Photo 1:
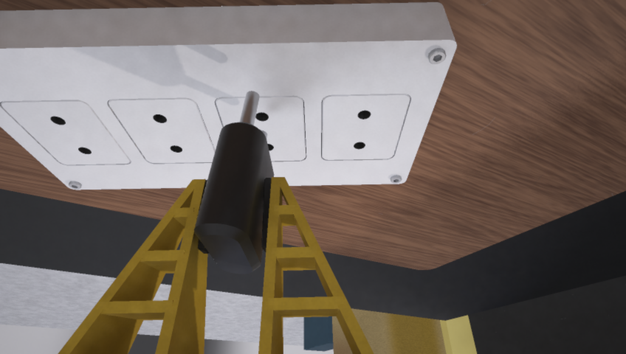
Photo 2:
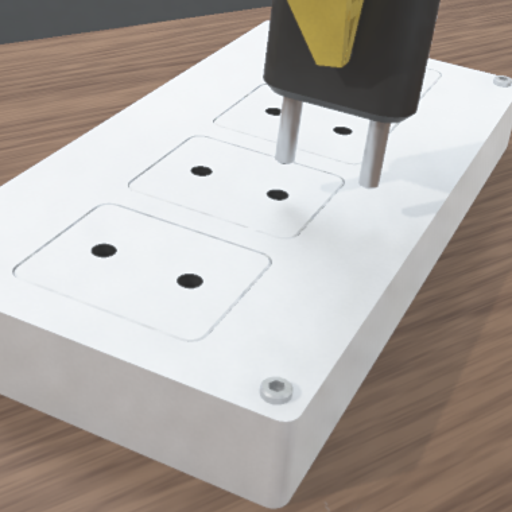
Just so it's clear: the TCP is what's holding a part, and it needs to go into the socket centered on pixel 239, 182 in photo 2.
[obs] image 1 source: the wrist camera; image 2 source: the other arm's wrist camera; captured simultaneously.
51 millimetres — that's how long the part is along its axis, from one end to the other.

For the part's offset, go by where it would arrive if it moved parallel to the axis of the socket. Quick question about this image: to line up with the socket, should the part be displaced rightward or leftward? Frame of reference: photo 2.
It should be displaced leftward.

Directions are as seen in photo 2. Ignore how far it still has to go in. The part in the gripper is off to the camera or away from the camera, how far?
To the camera, 7.9 mm.

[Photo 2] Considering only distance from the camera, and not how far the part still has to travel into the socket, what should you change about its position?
Move it farther from the camera

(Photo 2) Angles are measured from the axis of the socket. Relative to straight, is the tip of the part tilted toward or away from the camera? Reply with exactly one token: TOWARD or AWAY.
TOWARD

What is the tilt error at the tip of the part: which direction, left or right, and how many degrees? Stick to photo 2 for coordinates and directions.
Left, 1.9°

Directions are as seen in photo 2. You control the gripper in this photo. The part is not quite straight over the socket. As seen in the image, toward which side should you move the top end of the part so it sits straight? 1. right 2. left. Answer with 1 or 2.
2
